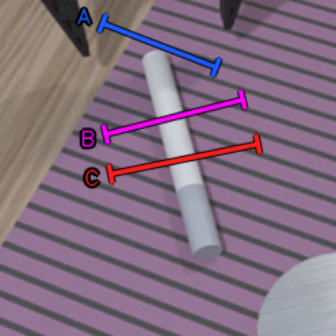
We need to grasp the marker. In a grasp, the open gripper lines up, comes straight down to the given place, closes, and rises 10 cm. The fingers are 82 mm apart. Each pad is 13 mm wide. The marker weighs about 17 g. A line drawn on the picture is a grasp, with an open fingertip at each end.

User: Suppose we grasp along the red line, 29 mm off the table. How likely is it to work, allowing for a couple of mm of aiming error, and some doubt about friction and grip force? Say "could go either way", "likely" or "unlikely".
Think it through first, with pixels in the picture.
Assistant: Open fingertips: [110, 174] and [257, 144]
Way in: clear.
Between the pads: nothing. They close 13 mm short of it.
Answer: unlikely
